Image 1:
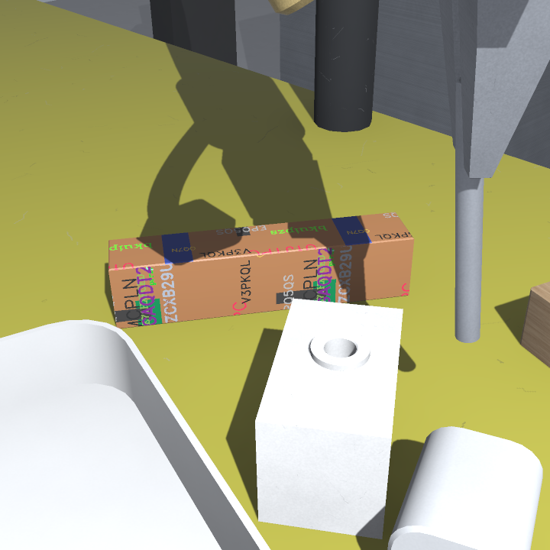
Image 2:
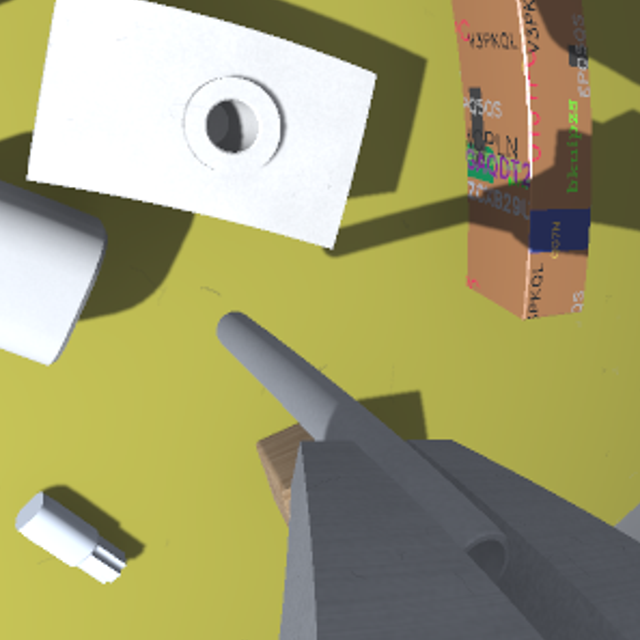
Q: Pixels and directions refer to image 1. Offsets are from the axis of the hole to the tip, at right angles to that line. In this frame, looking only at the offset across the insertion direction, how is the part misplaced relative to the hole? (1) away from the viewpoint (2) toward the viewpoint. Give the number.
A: 1
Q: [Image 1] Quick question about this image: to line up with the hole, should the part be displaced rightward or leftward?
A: It should be displaced leftward.
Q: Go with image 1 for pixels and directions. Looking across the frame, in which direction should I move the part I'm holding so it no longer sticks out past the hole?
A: To the left.
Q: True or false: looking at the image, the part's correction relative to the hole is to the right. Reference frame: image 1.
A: False
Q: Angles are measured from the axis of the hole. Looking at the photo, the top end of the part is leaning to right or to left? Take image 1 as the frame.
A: left
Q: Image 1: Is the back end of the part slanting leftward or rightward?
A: It slants leftward.
